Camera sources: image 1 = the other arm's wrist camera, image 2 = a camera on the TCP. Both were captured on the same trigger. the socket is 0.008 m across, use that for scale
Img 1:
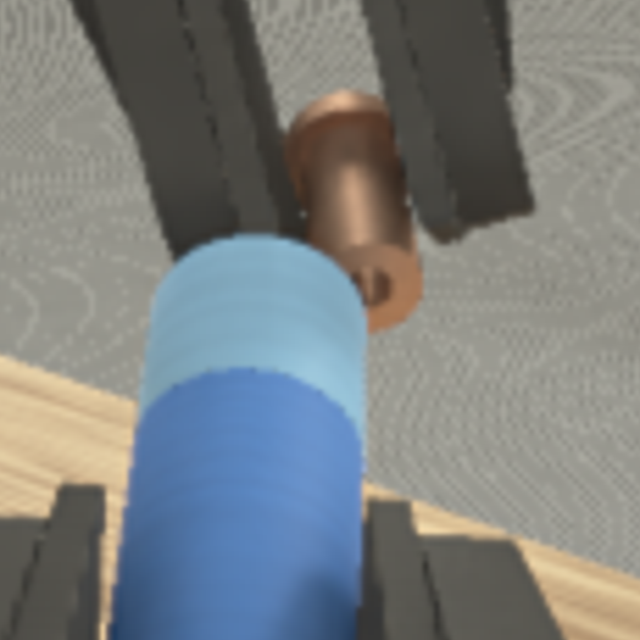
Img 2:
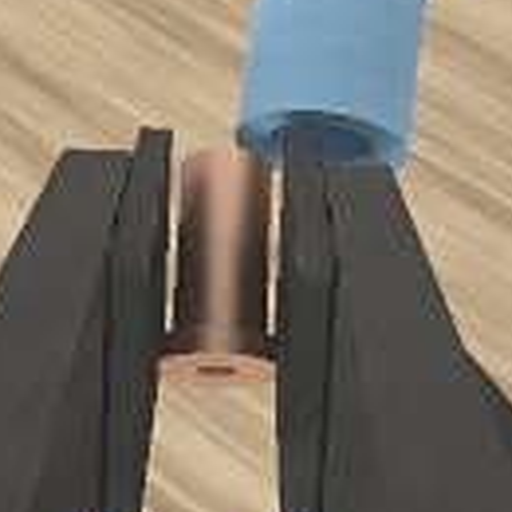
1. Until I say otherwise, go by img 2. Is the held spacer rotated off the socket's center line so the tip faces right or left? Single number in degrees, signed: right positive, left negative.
-6
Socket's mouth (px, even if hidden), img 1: (258, 324)
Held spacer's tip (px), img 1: (369, 288)
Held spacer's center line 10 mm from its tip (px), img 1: (356, 201)
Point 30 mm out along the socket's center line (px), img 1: (279, 73)
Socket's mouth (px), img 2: (321, 147)
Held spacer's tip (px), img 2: (227, 165)
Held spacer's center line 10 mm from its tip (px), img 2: (221, 290)
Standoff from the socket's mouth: 2.3 mm
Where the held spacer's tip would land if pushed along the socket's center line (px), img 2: (231, 138)
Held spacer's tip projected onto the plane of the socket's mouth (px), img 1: (368, 310)

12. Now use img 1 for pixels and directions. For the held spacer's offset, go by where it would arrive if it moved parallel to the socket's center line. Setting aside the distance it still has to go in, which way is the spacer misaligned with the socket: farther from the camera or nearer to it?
Nearer

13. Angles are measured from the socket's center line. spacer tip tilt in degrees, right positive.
5
